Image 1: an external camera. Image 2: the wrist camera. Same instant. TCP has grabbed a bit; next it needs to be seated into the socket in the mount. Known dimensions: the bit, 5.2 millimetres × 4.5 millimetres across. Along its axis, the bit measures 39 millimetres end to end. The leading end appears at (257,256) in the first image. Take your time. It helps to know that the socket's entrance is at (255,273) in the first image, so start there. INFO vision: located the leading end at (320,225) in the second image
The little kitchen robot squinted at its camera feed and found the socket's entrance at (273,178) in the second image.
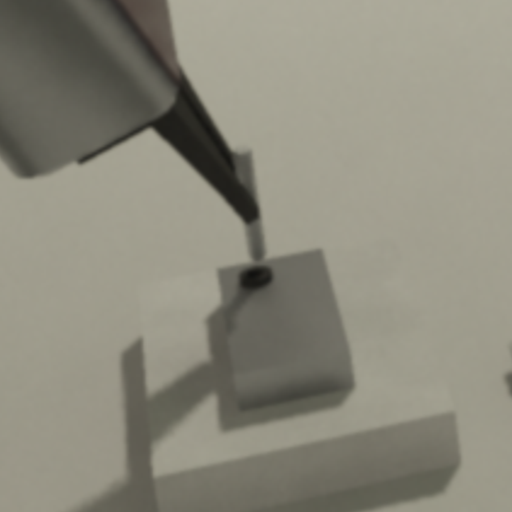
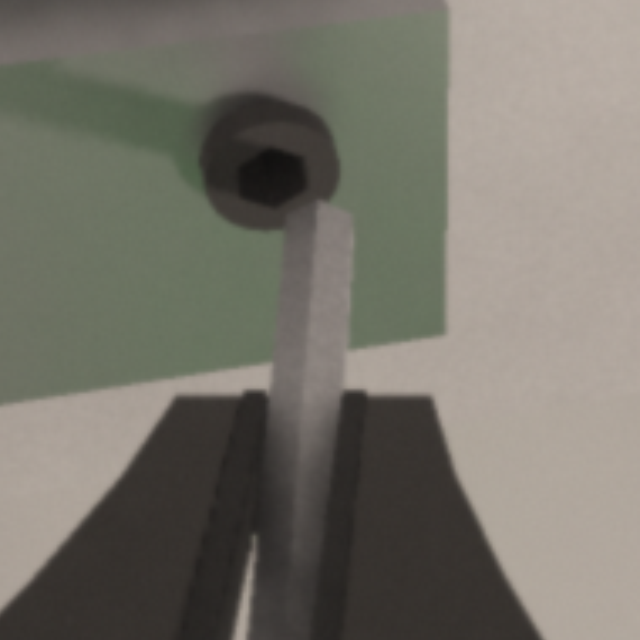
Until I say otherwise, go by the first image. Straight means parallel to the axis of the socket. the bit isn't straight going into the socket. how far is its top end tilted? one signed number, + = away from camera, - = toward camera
-13°

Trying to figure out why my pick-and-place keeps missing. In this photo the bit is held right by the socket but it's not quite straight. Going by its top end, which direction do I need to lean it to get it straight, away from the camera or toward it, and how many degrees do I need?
Away from the camera, 13°

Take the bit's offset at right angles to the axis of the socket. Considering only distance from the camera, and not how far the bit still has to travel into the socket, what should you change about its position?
Move it closer to the camera

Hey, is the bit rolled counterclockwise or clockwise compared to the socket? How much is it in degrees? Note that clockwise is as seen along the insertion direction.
0 degrees
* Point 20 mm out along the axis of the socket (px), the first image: (245,211)
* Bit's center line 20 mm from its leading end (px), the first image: (249,202)
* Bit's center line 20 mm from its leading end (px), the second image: (304,439)
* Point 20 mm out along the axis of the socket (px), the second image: (323,378)
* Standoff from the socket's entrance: 4.0 mm
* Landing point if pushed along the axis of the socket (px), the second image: (310,189)
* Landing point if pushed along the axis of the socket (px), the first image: (259,268)

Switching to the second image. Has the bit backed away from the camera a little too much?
Yes

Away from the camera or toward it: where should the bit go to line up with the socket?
Toward it
